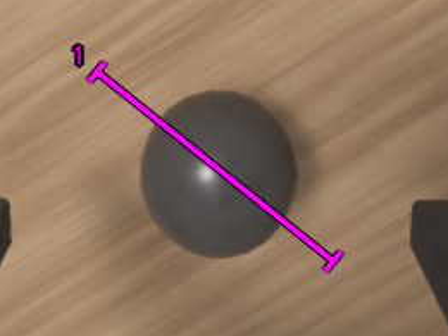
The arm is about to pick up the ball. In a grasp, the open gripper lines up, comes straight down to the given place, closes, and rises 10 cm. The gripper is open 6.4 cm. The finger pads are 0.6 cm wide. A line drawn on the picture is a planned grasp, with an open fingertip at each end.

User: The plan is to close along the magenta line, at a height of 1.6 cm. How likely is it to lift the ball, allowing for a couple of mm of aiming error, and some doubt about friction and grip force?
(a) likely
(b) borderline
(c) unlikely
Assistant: a
